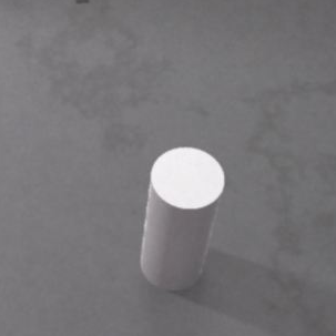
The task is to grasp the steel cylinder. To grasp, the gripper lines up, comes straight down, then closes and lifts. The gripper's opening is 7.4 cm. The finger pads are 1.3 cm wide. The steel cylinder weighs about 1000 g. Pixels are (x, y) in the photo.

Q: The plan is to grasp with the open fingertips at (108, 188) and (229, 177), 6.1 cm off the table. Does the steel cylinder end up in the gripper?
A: No
